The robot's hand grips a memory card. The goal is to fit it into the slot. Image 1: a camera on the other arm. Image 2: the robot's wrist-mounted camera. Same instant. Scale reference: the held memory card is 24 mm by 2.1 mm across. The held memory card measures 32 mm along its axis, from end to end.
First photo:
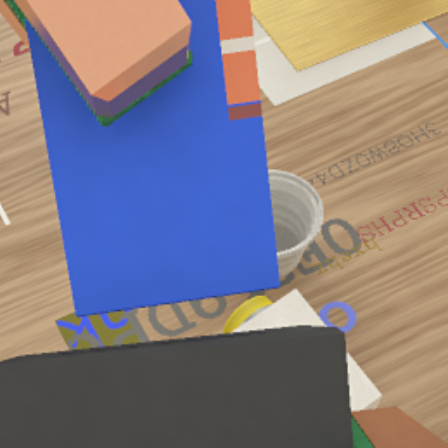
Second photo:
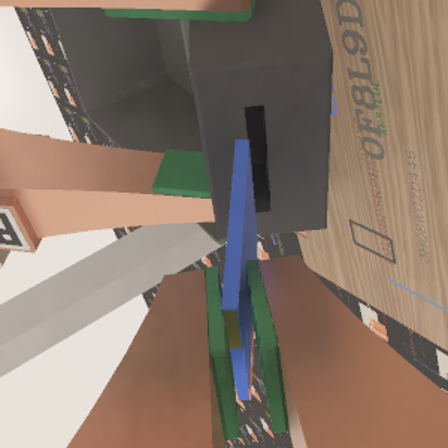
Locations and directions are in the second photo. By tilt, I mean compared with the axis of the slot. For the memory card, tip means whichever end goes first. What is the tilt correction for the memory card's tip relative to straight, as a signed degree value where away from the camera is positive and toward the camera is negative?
-2°

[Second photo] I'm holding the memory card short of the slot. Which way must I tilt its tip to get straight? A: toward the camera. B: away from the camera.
A

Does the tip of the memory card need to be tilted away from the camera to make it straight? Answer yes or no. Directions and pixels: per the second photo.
no

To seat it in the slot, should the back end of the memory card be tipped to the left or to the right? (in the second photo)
right

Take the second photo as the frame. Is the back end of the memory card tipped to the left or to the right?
left

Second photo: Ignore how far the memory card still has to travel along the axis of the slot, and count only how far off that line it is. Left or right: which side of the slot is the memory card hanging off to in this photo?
left

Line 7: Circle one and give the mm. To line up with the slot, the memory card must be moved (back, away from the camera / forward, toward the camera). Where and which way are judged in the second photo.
Forward, toward the camera, 2.2 mm

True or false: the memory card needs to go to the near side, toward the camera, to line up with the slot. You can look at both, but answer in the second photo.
True
